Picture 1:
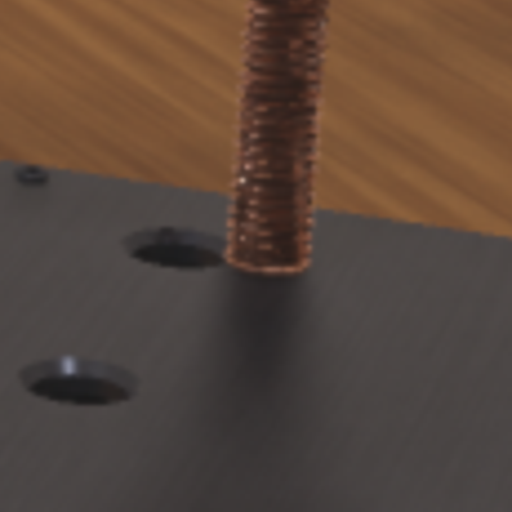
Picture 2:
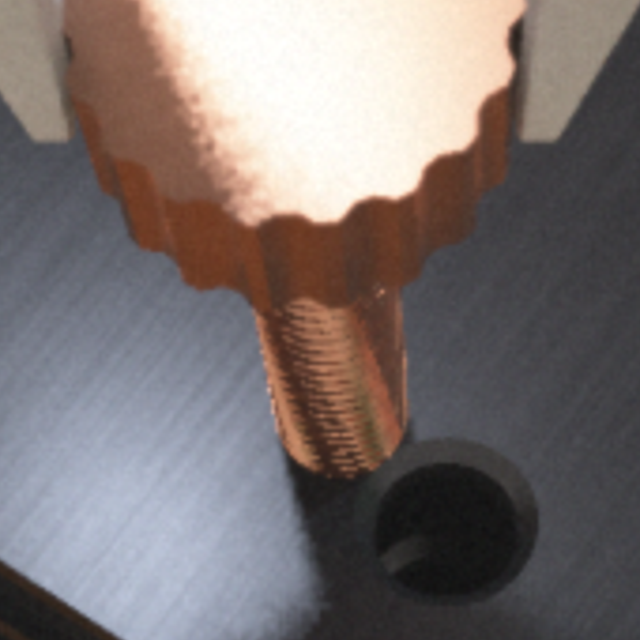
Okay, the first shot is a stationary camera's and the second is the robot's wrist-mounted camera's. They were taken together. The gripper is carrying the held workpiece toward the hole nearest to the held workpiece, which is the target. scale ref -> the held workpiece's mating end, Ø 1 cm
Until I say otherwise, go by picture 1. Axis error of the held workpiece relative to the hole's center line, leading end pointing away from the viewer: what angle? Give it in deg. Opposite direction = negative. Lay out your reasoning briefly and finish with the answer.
If it were straight, the held workpiece would be seen about 70° from end-on
It's seen about 75° from end-on
Its top leans 75 - 70 = 5° away from the viewer, so its leading end points toward the viewer
Final answer: -5
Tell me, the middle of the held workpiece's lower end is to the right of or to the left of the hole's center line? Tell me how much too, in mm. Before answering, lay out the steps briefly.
Leading end at (267, 264), hole at (179, 248)
Gap along the axis ≈ 0.5 mm
Pushed straight in, it lands at (266, 269)
Its miss has a component of 89.2 px to the right
Scale that way ≈ 8.68 px/mm
Offset = 89.2 / 8.68 = 10.3 mm
Final answer: 10.3 mm right
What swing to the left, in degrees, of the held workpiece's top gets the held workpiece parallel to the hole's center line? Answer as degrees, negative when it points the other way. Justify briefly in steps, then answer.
Leading end at (267, 264)
30 mm back along its center line: (287, 9)
If it were straight, that would be at (289, 15)
The difference has a component of 2.0 px to the left
At about 8.78 px/mm, that's 2.0 / 8.78 = 0.2 mm
Its top leans asin(0.2 / 30) = 0° that way
Final answer: 0
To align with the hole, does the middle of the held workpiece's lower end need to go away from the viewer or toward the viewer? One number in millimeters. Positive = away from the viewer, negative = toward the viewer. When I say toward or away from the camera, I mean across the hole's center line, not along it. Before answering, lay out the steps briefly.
Picture 1: leading end at (267, 264), hole at (179, 248)
Picture 2: leading end at (342, 417), hole at (446, 521)
Let g be the gap along the axis, d the offset away from picture 1's camera, and s the offset to the right in picture 1
s ≈ 10.3 mm
In picture 1 it looks -1.0 mm out along the axis: 0.94 g + 0.34 d = -1.0
In picture 2 it looks 7.3 mm out along the axis: 0.42 g - 0.85 d + 0.31 s = 7.3
Solving: g = 0.6 mm, d = -4.5 mm
Final answer: +4.5
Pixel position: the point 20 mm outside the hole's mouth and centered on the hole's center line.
(193, 83)
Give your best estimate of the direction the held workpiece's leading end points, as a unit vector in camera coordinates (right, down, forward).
[-0.08, 0.99, 0.13]
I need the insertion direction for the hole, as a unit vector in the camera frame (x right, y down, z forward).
[-0.09, 0.97, 0.22]
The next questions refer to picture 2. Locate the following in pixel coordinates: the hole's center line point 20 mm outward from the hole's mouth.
(452, 388)
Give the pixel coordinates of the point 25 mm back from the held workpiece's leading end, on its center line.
(321, 260)
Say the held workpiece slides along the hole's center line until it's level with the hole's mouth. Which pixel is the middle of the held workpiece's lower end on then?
(342, 421)
